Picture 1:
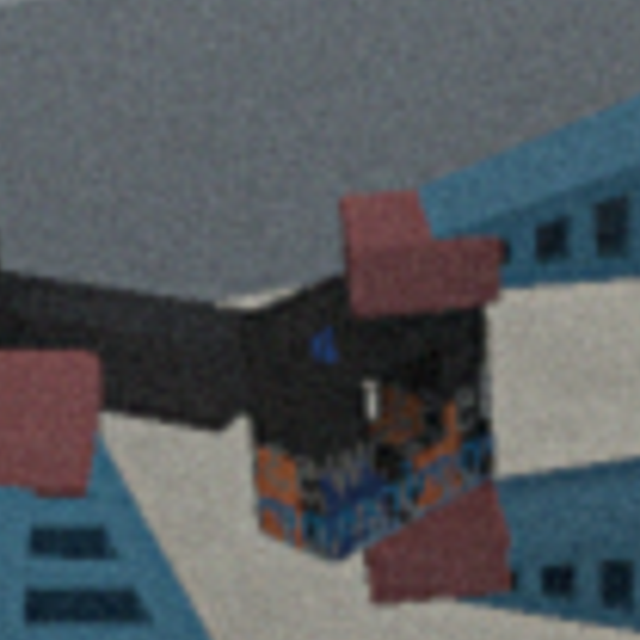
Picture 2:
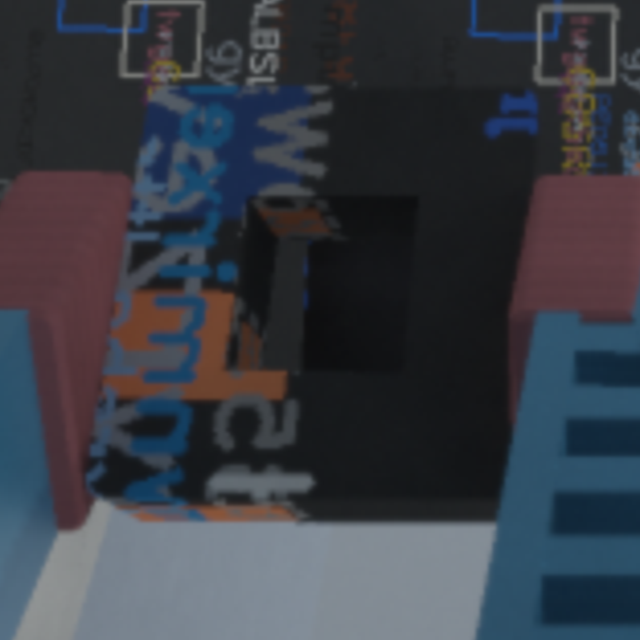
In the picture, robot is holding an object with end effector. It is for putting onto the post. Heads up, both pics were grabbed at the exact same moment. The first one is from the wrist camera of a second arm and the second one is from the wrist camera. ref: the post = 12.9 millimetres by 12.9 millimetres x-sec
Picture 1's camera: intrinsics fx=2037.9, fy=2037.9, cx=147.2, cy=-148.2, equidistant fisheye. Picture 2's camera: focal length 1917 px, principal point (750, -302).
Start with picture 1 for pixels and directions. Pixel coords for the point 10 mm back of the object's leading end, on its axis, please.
(391, 406)
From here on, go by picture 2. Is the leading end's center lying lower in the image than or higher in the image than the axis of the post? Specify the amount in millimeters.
Higher, 1 mm
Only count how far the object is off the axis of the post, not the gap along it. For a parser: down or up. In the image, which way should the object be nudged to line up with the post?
down
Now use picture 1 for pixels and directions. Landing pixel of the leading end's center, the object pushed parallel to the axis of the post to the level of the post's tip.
(236, 371)
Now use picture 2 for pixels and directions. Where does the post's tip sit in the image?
(376, 316)
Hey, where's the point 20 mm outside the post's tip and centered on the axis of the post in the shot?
(329, 341)
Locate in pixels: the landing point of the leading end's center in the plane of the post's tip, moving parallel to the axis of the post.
(382, 303)
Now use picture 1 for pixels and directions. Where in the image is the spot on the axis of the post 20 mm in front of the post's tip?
(376, 393)
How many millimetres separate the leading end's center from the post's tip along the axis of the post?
15 mm
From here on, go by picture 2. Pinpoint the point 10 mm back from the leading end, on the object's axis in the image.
(329, 290)
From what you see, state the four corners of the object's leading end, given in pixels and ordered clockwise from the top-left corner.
(187, 134), (549, 137), (528, 524), (127, 522)
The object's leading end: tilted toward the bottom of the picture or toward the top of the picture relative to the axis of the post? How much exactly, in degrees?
Down, 18°
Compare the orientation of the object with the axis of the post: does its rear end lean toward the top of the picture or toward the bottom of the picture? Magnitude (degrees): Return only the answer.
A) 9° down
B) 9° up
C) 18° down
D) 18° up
D
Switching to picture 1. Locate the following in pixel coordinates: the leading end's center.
(336, 387)
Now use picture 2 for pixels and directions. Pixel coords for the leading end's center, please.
(349, 319)
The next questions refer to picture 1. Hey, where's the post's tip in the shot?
(241, 371)
